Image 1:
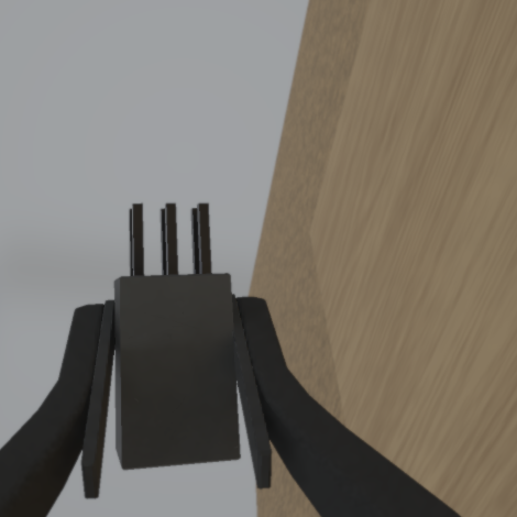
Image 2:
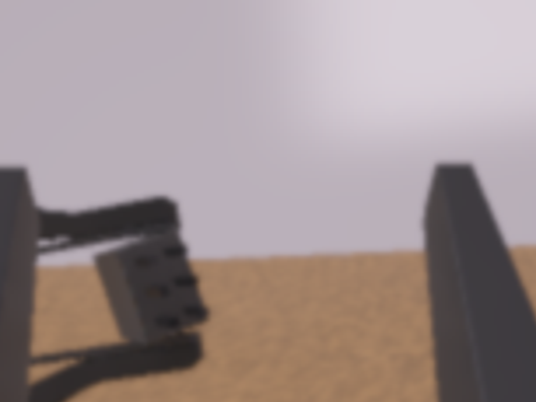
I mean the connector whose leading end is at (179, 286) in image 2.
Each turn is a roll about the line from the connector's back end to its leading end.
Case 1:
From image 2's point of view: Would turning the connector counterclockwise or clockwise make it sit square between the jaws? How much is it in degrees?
9 deg clockwise

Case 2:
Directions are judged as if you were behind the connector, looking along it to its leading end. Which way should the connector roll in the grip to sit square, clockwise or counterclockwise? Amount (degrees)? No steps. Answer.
9 deg counterclockwise

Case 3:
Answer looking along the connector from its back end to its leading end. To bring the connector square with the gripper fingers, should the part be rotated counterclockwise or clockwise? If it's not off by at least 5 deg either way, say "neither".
counterclockwise
